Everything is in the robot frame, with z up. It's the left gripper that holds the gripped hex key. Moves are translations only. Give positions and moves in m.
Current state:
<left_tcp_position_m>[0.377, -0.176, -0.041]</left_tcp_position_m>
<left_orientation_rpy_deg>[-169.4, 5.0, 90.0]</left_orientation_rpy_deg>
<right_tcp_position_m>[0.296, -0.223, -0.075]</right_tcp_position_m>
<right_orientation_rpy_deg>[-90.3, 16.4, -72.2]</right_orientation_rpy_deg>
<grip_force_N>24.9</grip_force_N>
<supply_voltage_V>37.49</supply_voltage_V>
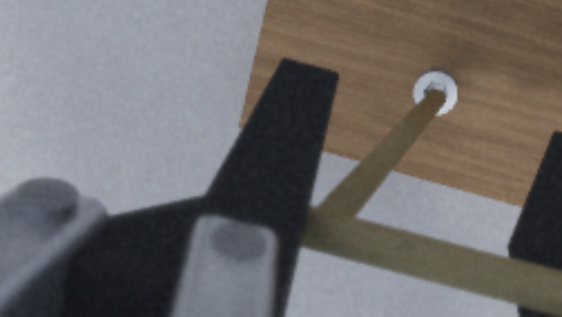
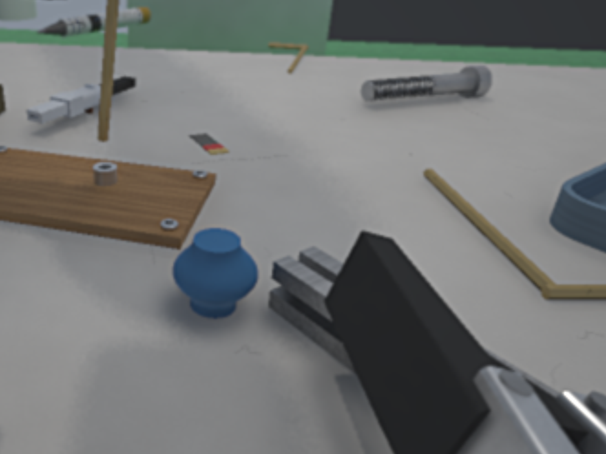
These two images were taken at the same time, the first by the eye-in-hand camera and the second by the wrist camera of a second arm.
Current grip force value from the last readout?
24.9 N
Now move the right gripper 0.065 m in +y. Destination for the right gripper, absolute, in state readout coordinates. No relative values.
[0.296, -0.158, -0.075]
